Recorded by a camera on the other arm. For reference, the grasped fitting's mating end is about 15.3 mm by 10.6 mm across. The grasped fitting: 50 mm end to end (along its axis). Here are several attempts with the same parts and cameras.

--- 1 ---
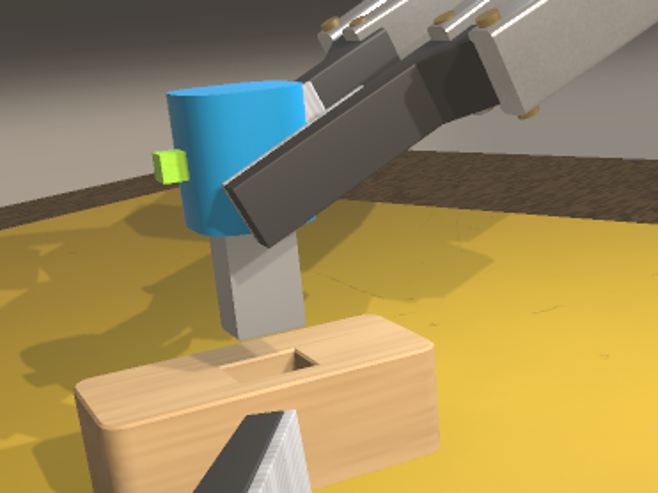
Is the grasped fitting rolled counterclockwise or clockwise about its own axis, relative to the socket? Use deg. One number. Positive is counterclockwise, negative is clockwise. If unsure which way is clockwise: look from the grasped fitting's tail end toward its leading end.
0

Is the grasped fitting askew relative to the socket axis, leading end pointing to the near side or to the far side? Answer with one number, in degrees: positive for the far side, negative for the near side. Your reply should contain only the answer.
0

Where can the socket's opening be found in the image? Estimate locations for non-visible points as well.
(268, 365)

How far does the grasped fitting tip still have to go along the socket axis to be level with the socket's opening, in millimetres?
8.6 mm

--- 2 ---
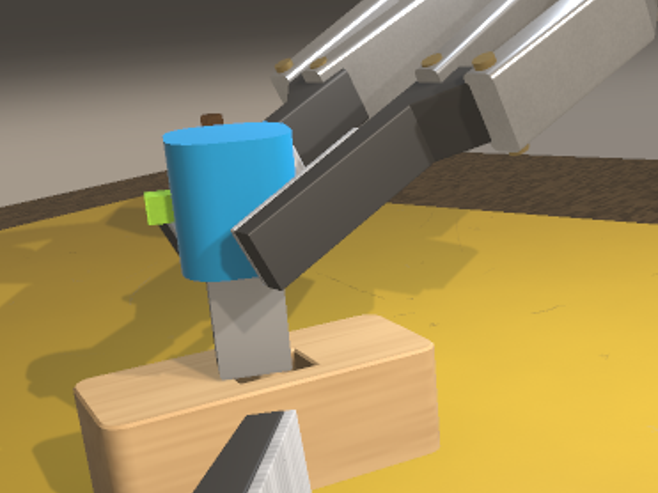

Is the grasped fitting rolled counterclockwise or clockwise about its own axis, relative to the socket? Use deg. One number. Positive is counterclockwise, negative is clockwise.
-15

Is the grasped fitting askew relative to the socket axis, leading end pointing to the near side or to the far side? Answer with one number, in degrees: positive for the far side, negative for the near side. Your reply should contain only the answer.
+2

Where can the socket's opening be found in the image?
(268, 365)

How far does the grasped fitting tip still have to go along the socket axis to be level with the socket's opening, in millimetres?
0.4 mm

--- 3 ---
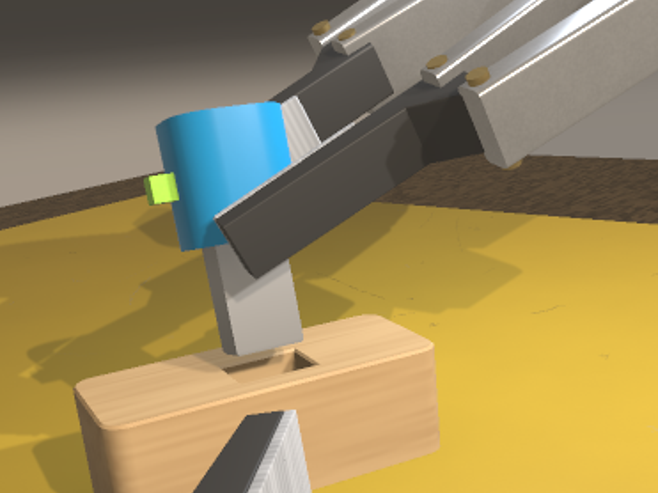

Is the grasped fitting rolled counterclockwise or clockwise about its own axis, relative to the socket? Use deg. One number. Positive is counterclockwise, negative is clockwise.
-1

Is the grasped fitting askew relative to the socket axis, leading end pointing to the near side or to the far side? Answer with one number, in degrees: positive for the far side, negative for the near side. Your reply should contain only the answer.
-12

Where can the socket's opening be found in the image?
(268, 365)

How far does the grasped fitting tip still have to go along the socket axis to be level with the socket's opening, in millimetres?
3.6 mm

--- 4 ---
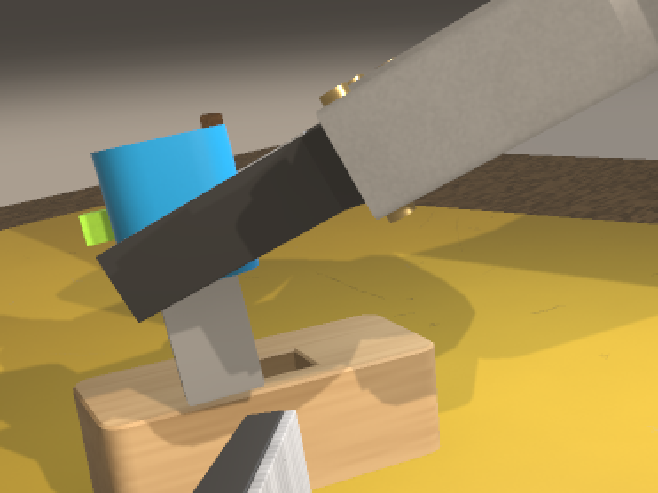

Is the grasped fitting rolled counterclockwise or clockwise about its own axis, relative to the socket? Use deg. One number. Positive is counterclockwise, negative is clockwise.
-11

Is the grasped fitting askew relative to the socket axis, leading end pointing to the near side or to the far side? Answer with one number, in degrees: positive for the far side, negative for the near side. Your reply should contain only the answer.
-6

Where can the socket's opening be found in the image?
(268, 365)

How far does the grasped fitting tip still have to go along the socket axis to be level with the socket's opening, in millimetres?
2.2 mm

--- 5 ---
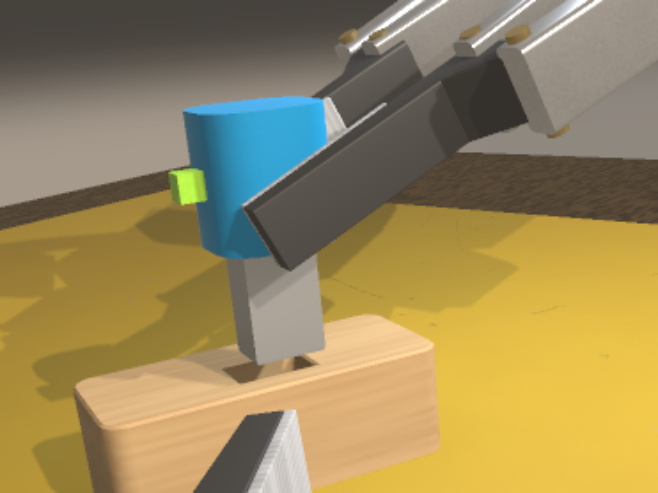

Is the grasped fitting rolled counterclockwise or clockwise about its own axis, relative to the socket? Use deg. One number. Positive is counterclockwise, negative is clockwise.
0

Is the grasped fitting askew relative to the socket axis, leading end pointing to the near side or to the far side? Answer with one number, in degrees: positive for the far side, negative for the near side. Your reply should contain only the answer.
0

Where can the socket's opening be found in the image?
(268, 365)

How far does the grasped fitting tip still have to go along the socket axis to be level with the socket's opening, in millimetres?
5.7 mm
